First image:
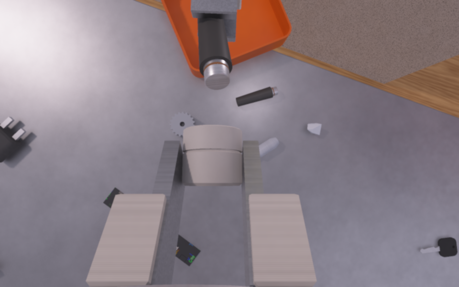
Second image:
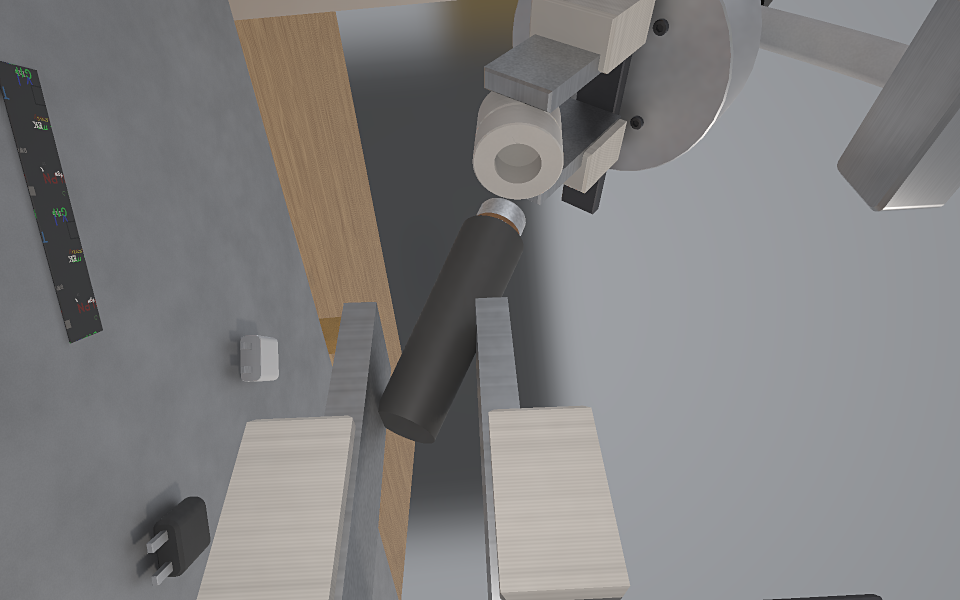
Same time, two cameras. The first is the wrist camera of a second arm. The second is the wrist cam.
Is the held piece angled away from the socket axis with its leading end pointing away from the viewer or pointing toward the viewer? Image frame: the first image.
toward
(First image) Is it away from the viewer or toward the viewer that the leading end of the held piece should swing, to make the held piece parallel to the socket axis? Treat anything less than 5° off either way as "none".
away
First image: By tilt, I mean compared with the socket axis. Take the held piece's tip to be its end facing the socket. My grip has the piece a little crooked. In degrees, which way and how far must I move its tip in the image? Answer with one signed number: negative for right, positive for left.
5°
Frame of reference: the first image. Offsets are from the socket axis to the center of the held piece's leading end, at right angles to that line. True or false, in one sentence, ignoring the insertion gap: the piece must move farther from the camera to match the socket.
False, it must not move farther from the camera.
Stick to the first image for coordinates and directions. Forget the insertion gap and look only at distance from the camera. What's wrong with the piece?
Too far from the camera.
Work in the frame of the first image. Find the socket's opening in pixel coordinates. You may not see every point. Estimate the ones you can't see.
[212, 131]
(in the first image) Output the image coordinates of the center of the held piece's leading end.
[217, 82]
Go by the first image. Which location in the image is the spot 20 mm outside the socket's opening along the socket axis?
[213, 88]
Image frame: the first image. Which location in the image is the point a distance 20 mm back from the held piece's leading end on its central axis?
[213, 51]
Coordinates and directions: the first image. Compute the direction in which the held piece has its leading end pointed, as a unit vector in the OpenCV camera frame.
[0.11, 0.90, -0.43]
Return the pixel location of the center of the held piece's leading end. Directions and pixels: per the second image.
[503, 215]
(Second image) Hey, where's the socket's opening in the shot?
[517, 164]
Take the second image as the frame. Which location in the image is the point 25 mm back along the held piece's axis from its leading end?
[467, 291]
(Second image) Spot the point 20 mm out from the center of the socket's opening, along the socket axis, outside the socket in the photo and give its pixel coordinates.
[516, 210]
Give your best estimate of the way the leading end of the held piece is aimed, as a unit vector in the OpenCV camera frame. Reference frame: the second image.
[0.35, -0.78, 0.51]
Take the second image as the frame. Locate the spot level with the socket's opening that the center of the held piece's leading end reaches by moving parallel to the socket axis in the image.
[506, 158]
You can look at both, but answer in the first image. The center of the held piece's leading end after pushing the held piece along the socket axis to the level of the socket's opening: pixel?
[217, 132]
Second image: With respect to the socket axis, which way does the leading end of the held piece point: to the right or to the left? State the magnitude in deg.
17° right
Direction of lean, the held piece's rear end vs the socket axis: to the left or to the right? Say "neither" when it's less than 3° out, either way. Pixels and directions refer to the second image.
left
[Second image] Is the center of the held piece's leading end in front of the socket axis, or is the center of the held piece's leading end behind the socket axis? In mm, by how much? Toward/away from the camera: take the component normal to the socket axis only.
1.8 mm in front
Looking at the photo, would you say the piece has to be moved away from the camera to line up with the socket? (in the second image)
Yes
